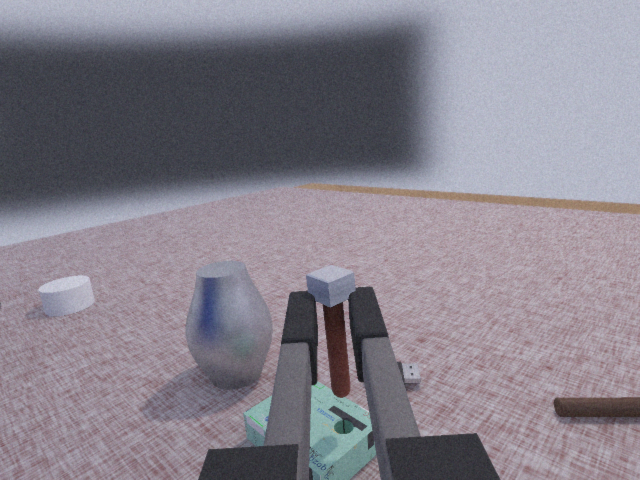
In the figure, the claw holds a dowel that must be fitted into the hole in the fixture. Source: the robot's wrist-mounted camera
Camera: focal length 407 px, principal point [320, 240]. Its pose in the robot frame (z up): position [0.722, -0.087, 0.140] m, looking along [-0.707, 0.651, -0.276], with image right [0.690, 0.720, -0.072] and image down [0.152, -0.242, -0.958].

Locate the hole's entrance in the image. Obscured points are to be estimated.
[343, 425]

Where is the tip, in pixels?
[341, 395]

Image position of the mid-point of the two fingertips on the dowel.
[332, 308]

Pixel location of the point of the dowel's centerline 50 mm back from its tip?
[330, 284]

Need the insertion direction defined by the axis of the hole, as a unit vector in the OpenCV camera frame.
[0.07, 0.96, 0.28]

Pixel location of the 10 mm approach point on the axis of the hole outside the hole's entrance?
[342, 406]

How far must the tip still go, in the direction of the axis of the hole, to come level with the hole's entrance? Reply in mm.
16 mm

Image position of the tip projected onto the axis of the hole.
[341, 393]

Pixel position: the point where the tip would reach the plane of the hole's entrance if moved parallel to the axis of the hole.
[344, 427]

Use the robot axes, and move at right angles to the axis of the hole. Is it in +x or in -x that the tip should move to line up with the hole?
-x

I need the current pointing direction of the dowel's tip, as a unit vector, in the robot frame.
[0.02, 0.02, -1.00]

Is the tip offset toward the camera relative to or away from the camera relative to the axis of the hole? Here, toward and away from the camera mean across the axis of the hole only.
toward

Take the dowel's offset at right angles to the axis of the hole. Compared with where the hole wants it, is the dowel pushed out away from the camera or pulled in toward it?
Pulled in

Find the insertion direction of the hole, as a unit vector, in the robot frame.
[0.00, 0.00, -1.00]

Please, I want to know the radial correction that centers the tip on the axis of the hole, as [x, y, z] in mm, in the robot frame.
[-1.0, 0.8, 0.0]

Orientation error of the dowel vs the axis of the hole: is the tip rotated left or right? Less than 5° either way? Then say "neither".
neither

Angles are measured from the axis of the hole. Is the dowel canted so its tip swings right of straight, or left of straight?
Right
